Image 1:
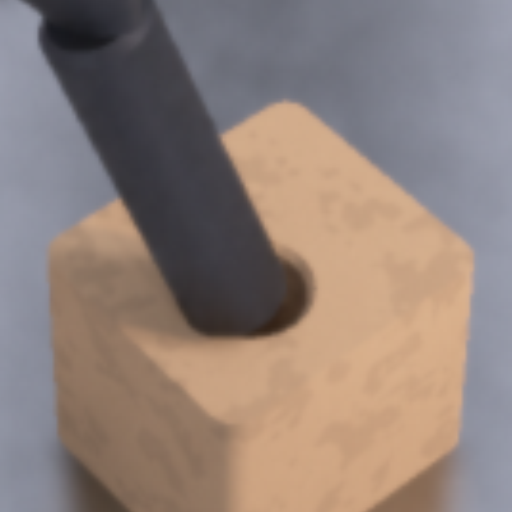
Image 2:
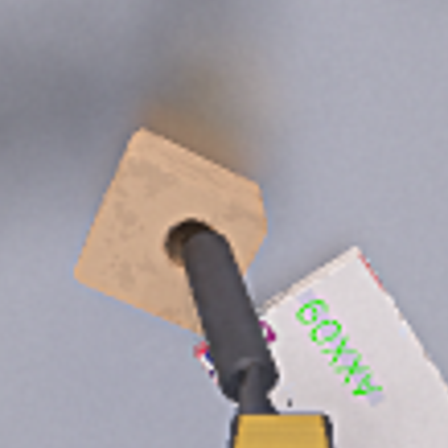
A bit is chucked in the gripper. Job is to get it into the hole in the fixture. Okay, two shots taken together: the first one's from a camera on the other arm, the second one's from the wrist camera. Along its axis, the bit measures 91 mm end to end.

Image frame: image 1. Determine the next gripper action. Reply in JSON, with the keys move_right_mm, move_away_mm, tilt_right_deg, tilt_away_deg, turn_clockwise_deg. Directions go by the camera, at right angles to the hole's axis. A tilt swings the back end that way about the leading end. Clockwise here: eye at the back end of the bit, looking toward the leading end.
{"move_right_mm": 1.2, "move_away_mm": 2.4, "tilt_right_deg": 17, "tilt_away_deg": 4, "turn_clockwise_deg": 0}

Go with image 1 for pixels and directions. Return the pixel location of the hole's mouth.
[250, 287]

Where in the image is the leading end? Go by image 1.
[237, 298]

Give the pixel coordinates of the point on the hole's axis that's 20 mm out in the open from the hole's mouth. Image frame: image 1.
[252, 138]

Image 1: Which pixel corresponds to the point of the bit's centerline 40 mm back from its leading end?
[95, 20]

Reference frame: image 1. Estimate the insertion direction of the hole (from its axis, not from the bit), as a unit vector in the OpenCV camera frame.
[-0.04, 0.77, 0.64]

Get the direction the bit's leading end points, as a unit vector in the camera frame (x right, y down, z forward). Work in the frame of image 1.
[0.25, 0.69, 0.68]

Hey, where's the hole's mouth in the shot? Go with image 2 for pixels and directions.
[191, 247]

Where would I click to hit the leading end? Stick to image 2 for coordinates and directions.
[205, 250]

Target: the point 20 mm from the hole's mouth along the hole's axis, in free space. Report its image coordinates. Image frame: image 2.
[190, 283]

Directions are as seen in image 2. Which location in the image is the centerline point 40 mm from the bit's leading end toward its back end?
[249, 381]

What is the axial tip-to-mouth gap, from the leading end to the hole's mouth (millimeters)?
1.4 mm

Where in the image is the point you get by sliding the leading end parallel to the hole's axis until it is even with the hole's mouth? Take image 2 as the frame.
[205, 248]

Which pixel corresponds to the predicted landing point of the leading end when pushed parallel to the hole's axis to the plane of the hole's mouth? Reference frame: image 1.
[237, 308]

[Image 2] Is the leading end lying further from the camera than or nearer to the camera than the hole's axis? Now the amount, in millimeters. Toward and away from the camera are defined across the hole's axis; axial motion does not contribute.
further, 0.1 mm
